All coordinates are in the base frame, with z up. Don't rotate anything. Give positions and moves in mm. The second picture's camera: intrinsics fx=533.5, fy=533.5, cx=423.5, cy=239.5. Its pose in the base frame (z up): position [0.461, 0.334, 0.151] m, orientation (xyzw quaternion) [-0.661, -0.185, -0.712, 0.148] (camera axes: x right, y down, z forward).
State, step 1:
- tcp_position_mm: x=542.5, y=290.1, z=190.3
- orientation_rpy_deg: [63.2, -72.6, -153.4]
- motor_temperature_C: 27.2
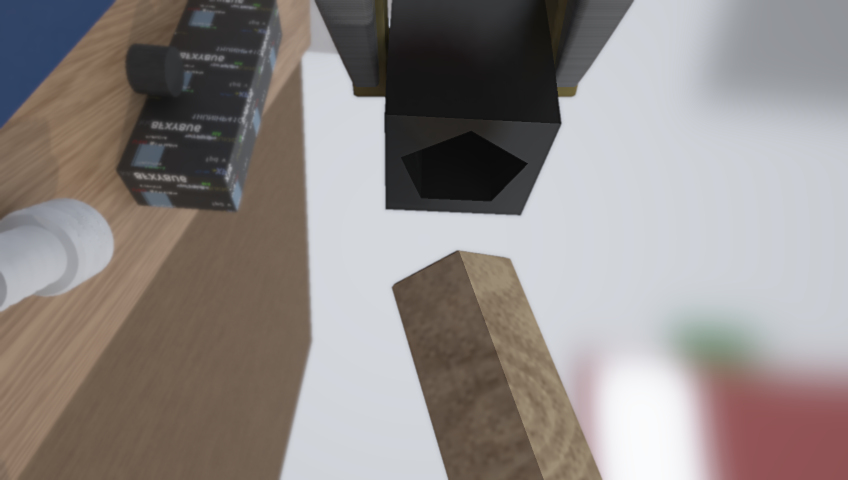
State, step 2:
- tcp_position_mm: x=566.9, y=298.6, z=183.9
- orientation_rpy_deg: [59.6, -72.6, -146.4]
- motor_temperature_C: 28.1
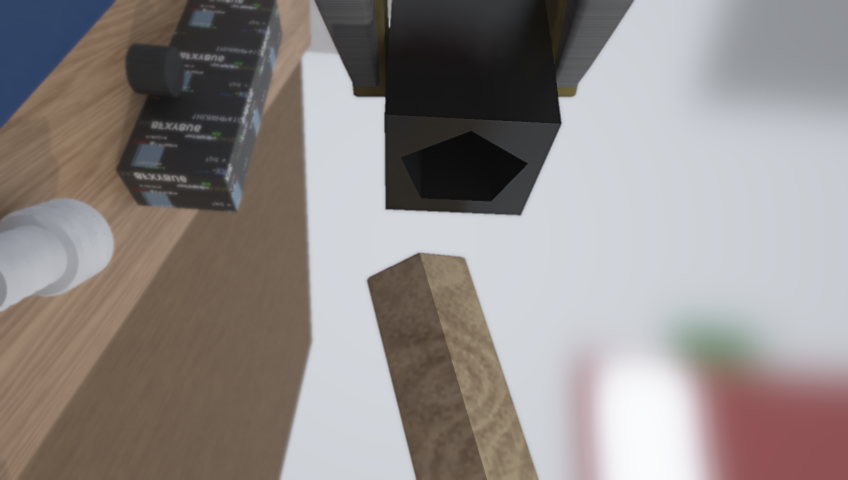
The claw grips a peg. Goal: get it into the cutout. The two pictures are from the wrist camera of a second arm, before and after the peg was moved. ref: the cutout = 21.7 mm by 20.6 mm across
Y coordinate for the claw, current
298.6 mm
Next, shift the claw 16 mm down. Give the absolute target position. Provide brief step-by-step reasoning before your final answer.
Now at x=566.9, y=298.6, z=183.9
Move by x=0.0, y=0.0, z=-16.0
x: 566.9 + 0.0 = 566.9
y: 298.6 + 0.0 = 298.6
z: 183.9 - 16.0 = 167.9
Final answer: x=566.9, y=298.6, z=167.9
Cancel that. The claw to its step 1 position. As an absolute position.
x=542.5, y=290.1, z=190.3
